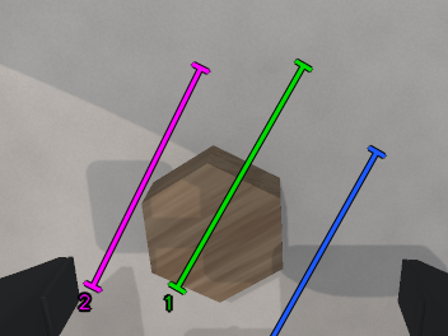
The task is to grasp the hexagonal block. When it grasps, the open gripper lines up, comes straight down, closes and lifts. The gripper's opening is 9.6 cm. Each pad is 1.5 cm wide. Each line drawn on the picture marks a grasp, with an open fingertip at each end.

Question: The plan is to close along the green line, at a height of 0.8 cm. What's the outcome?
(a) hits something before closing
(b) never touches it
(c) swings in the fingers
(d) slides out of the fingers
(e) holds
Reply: e
